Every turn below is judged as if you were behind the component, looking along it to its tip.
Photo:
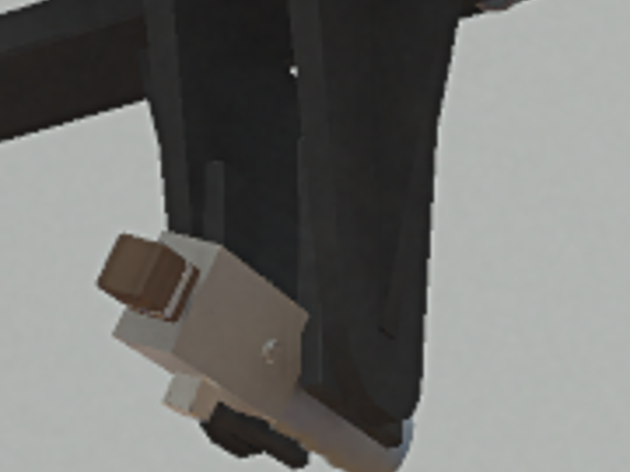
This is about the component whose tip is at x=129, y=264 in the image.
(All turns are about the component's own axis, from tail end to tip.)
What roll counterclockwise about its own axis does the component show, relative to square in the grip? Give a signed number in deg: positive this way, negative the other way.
28
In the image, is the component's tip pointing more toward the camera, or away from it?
Toward
